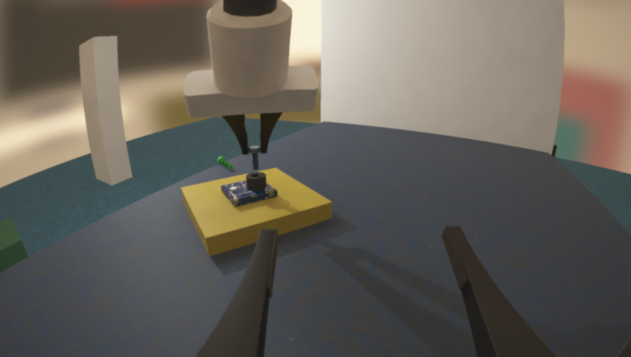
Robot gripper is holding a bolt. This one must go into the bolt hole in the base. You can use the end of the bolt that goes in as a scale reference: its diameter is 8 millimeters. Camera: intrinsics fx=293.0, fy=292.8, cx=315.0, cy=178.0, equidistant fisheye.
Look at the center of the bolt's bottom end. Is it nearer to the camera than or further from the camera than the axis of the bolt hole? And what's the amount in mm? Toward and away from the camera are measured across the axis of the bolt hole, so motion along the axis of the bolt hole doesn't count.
Unclear from this view: probably between 8 mm nearer and 6 mm further. I'd look again from closer, or from another side.
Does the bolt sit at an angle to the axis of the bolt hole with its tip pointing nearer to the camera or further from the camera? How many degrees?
Hard to tell from this view: probably between 6° nearer and 25° further. A closer look or another angle would help.
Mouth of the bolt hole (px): (255, 175)
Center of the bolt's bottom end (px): (255, 168)
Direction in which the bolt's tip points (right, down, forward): [0.00, 0.93, 0.36]
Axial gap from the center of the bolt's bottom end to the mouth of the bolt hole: 7 mm
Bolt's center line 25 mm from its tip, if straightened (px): (254, 147)
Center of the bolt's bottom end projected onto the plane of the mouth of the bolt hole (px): (256, 175)
